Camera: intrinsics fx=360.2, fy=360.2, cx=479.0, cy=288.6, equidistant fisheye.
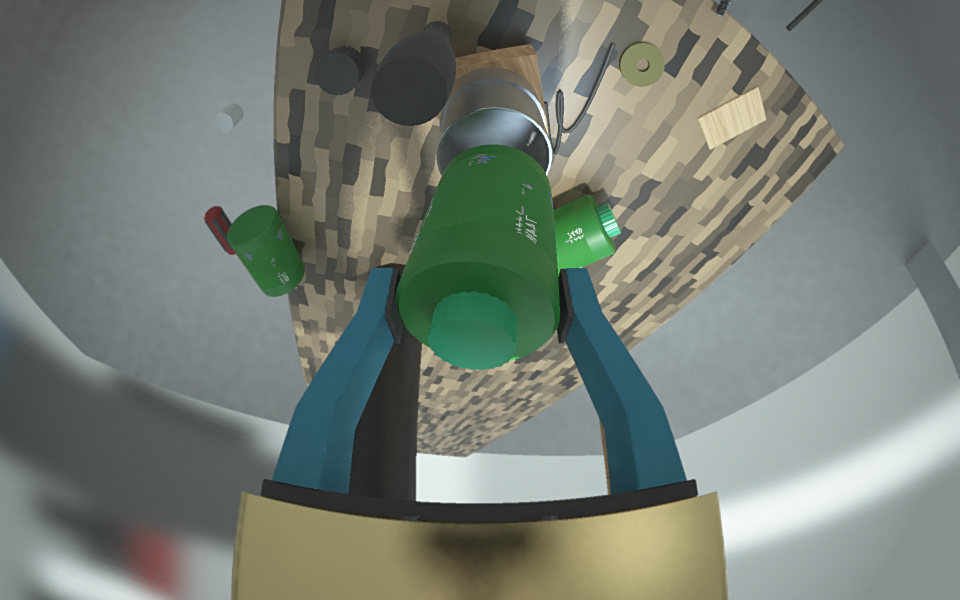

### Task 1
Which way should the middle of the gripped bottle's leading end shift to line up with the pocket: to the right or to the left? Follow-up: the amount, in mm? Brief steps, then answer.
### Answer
Leading end at (495, 194), pocket at (494, 159)
Gap along the axis ≈ 20.8 mm
Pushed straight in, it lands at (494, 173)
Its miss has a component of 1.5 px to the left
Scale that way ≈ 1.7 px/mm
Offset = 1.5 / 1.7 = 0.9 mm
Final answer: 0.9 mm right

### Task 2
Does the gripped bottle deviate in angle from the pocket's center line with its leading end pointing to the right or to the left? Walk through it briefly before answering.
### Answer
Leading end at (495, 194)
50 mm back along its center line: (486, 251)
If it were straight, that would be at (498, 260)
The difference has a component of 11.6 px to the left
At about 2.21 px/mm, that's 11.6 / 2.21 = 5.2 mm
Its rear end leans asin(5.2 / 50) = 6° that way, so its leading end points to the right
Final answer: right

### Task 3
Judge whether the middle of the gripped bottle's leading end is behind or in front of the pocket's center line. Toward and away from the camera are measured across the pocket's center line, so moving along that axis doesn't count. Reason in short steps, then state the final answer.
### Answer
Leading end at (495, 194), pocket at (494, 159)
Gap along the axis ≈ 20.8 mm
Pushed straight in, it lands at (494, 173)
Its miss has a component of 13.5 px away from the viewer
Scale that way ≈ 1.4 px/mm
Offset = 13.5 / 1.4 = 9.6 mm
Final answer: behind

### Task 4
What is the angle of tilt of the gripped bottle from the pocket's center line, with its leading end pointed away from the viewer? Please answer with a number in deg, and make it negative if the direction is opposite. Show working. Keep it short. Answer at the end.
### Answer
Leading end at (495, 194)
50 mm back along its center line: (486, 251)
If it were straight, that would be at (498, 260)
The difference has a component of 8.7 px toward the viewer
At about 1.5 px/mm, that's 8.7 / 1.5 = 5.8 mm
Its rear end leans asin(5.8 / 50) = 7° that way, so its leading end points away from the viewer
Final answer: 7

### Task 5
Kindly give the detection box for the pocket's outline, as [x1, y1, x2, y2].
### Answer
[439, 110, 549, 202]

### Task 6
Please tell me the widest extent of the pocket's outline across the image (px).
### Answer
110

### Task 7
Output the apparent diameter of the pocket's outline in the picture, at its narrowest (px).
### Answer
92

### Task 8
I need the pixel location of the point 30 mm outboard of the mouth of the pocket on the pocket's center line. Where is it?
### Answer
(496, 190)

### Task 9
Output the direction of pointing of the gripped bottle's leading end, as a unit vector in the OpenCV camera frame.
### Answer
[0.11, -0.72, 0.69]

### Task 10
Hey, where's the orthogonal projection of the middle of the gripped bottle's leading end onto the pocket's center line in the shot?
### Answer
(495, 180)

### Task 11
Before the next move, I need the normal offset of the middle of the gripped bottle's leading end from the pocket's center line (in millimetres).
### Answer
9.7
